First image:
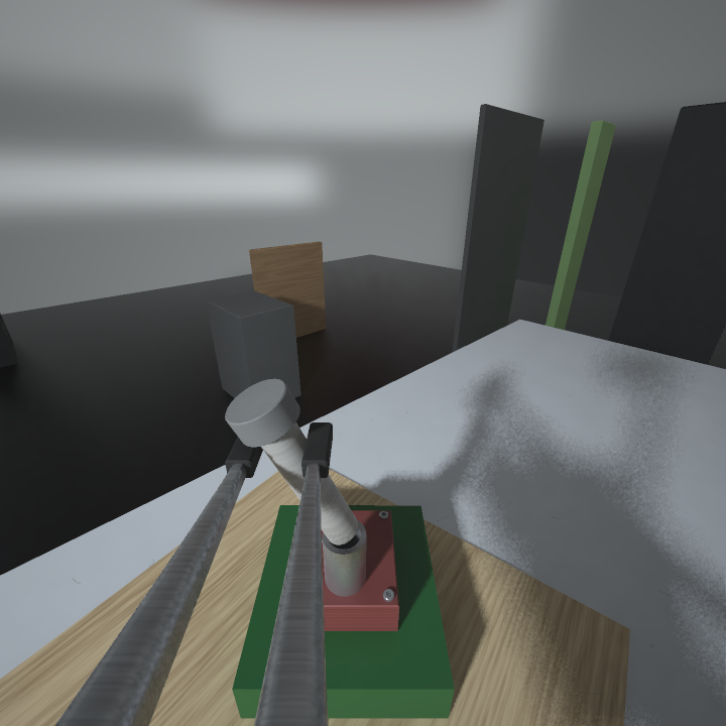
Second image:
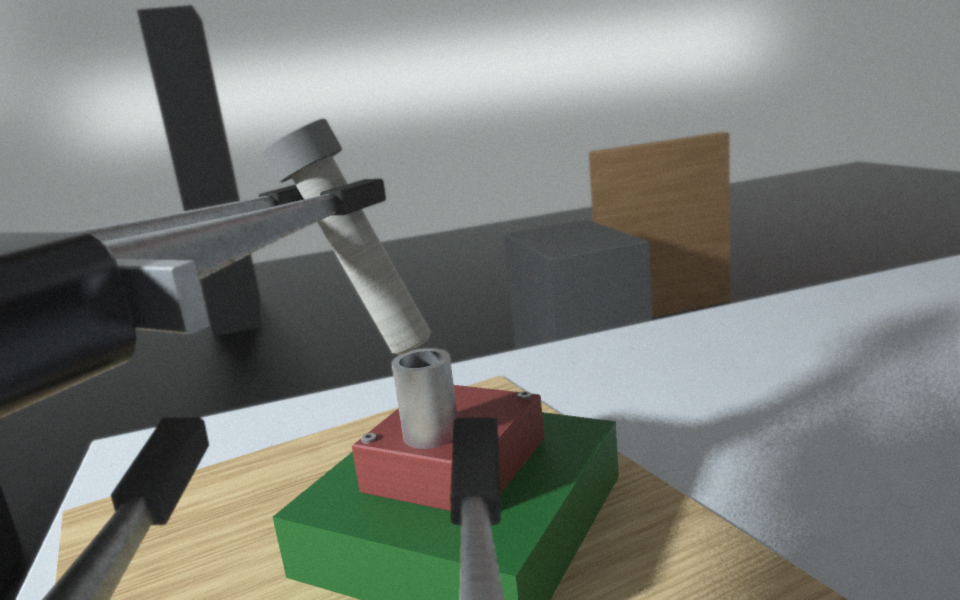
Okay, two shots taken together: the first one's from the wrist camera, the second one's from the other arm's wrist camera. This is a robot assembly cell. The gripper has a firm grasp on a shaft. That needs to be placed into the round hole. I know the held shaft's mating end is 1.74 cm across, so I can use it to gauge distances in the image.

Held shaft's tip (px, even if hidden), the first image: (343, 530)
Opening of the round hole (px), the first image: (344, 534)
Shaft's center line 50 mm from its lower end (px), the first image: (302, 469)
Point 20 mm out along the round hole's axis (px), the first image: (343, 507)
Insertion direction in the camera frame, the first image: [0.00, 0.90, 0.43]
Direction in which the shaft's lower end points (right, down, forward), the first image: [0.35, 0.79, 0.51]
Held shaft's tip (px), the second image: (413, 345)
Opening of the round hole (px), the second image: (420, 359)
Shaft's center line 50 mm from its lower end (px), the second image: (351, 235)
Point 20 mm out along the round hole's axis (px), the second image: (414, 313)
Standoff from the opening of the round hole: 8 mm
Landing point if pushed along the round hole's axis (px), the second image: (416, 363)
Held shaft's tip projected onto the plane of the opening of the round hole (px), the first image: (344, 540)

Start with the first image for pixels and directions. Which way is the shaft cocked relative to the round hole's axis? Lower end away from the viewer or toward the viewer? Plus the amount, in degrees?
Away, 5 degrees

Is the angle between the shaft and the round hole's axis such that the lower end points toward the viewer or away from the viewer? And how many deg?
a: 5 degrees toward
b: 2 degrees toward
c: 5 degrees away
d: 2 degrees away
c

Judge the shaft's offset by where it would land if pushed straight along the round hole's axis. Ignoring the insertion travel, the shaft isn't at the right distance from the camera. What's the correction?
Move it farther from the camera.
